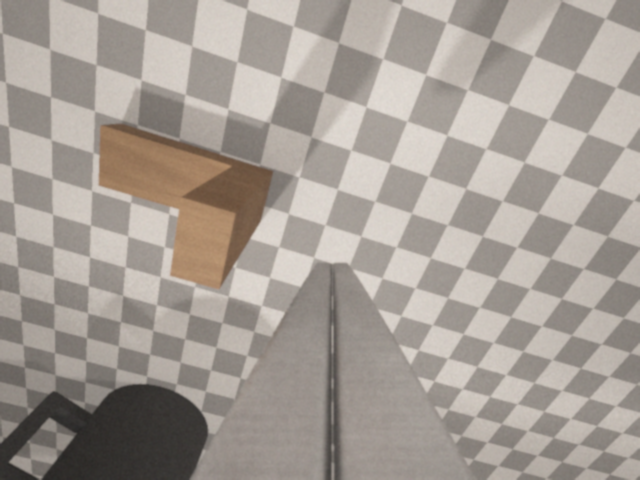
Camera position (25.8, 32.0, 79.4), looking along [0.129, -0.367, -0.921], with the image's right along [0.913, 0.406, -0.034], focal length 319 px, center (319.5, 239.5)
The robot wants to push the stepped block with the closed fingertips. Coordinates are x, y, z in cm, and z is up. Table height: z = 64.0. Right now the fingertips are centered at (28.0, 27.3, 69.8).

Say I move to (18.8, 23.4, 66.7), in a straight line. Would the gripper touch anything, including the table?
Yes

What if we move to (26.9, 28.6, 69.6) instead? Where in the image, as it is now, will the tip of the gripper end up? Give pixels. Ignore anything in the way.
(317, 224)

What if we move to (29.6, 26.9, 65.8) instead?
(359, 250)
